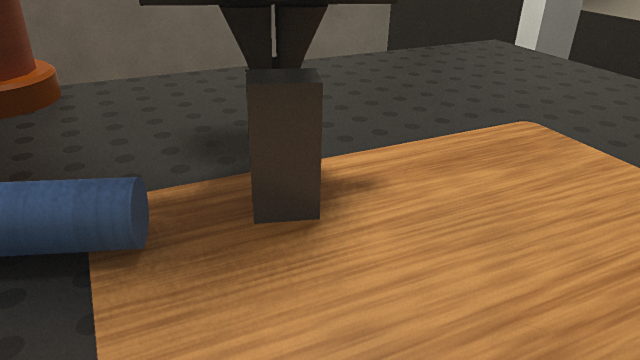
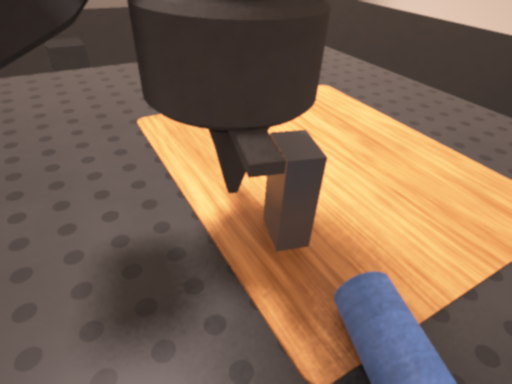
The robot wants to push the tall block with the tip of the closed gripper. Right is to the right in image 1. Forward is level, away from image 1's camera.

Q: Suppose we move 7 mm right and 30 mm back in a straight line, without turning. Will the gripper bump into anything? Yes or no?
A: Yes
